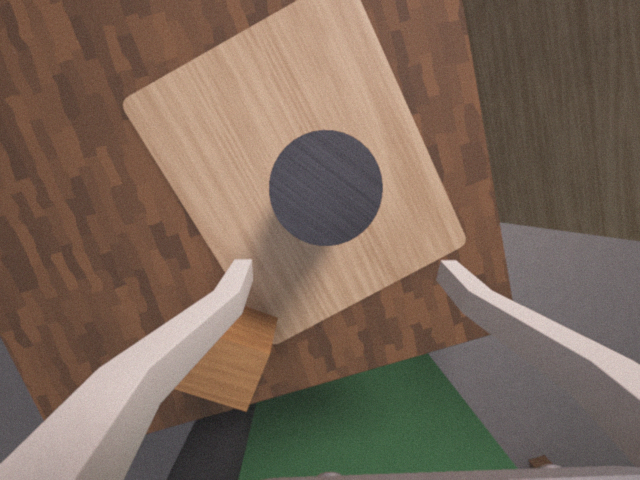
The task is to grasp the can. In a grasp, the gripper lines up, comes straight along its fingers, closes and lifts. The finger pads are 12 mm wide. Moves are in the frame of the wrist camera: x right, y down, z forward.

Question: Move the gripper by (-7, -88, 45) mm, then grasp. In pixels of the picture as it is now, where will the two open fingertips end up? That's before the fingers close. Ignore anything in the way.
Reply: (259, 126) and (399, 131)

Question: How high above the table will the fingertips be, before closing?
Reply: 99 mm

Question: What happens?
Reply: It slips out as the fingers close.

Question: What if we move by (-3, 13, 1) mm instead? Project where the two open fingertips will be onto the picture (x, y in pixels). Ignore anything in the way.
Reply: (247, 295) and (431, 295)
